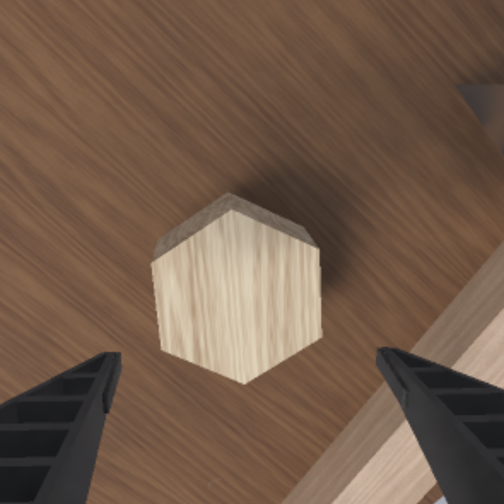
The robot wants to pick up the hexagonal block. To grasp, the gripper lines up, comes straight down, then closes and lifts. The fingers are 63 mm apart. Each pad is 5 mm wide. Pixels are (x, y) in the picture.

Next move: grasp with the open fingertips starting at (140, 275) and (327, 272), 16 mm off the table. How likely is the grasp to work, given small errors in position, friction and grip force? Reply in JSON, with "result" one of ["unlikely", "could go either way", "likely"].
{"result": "likely"}
